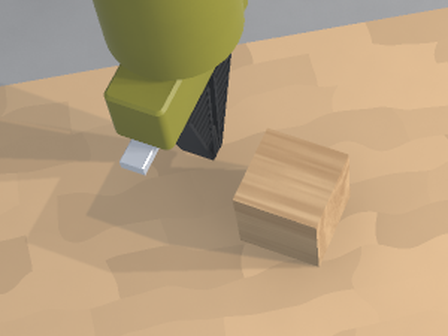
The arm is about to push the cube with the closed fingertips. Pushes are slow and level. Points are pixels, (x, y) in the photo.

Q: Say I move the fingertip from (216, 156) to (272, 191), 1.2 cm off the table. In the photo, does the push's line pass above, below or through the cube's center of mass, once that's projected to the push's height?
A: Through it

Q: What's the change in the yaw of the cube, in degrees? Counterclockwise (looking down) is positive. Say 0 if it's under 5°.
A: 0
